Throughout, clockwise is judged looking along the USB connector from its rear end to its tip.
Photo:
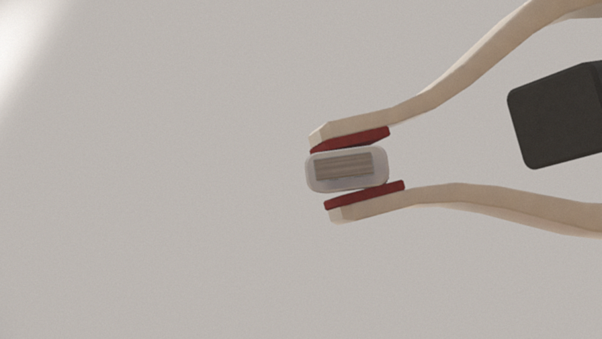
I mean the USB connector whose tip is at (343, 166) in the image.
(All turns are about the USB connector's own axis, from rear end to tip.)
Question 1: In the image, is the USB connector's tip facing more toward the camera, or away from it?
toward

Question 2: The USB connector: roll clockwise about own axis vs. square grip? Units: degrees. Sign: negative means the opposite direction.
-8

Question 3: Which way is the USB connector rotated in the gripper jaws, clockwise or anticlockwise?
anticlockwise
